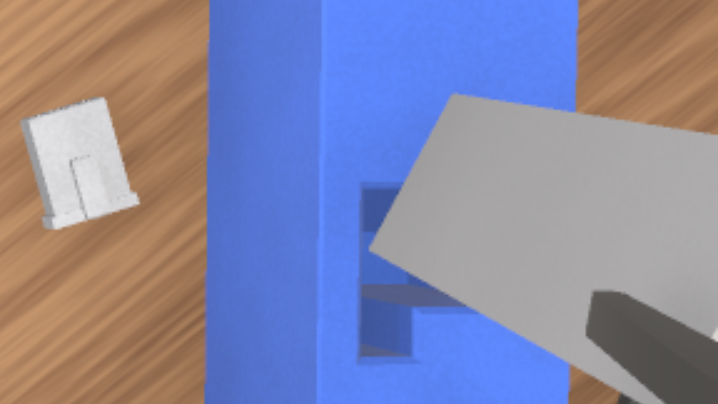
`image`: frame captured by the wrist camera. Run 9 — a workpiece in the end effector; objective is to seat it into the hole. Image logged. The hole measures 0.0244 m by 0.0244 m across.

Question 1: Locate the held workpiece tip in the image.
[495, 208]
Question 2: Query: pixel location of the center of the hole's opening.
[448, 272]
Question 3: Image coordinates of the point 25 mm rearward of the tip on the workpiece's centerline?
[556, 230]
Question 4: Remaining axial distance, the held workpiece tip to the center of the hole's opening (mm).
10.2 mm
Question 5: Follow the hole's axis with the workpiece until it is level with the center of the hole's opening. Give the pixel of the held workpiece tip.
[453, 204]
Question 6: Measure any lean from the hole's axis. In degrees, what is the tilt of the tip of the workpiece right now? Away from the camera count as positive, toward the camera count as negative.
+15°
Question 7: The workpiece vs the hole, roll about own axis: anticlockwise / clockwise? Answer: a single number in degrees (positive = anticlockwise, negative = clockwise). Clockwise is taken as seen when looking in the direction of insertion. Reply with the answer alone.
-24
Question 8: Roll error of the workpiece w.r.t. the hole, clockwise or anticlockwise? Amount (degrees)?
clockwise, 24°
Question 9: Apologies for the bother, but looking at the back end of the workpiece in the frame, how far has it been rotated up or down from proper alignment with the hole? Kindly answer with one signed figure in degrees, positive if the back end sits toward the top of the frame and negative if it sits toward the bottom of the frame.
-5°
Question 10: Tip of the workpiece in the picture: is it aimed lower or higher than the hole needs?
higher
